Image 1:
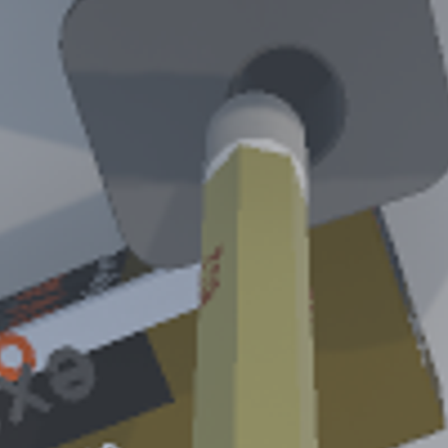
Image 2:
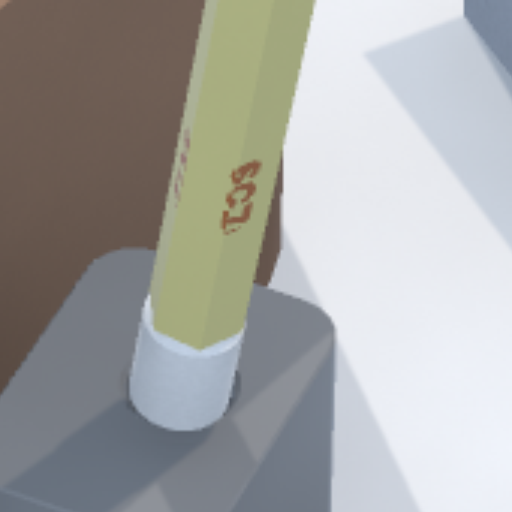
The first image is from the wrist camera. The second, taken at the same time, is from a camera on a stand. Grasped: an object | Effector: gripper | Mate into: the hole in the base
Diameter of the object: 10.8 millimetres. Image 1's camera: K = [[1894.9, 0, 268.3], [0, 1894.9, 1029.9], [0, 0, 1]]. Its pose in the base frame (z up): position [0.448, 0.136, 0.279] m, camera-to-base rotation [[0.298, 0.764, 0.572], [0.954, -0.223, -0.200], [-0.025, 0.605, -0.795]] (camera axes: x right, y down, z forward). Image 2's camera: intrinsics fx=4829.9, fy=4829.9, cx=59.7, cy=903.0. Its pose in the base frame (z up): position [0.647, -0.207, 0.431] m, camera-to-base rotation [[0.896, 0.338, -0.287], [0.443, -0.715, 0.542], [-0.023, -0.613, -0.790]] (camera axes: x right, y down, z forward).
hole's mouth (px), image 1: [285, 109]
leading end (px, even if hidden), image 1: [255, 140]
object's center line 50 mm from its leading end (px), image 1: [255, 360]
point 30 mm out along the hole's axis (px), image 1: [280, 177]
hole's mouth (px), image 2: [180, 384]
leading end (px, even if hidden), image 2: [177, 396]
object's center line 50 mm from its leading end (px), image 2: [244, 76]
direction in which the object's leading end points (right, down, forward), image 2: [-0.11, 0.54, 0.83]
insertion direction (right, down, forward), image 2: [0.02, 0.61, 0.79]
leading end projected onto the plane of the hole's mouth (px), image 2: [177, 412]
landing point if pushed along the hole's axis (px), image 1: [256, 135]
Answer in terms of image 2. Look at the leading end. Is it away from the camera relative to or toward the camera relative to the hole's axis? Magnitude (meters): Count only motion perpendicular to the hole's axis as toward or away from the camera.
toward, 0.0042 m
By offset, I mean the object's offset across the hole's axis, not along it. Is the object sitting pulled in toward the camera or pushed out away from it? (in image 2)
Pulled in toward the camera, 4.2 mm.
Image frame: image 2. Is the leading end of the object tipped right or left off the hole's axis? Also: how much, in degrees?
left, 7.7°
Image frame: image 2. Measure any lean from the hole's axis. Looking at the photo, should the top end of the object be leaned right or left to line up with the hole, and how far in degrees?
Left, 7.7°
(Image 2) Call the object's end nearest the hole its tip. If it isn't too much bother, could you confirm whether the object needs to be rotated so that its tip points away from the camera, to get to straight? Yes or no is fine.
No
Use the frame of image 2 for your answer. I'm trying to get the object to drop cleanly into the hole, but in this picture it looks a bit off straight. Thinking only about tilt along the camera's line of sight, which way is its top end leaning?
Toward the camera
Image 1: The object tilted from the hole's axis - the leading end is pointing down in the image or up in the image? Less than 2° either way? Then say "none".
up
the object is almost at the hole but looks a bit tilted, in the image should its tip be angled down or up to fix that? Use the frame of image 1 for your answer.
its tip should be angled down.
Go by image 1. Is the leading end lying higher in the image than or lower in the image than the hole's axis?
lower
